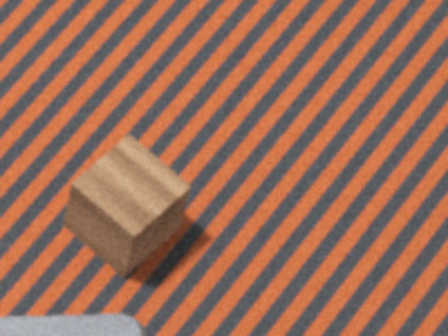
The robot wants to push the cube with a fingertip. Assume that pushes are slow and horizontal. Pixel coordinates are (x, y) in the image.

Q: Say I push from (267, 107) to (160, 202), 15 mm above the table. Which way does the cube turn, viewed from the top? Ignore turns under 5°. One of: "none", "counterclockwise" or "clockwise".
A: clockwise
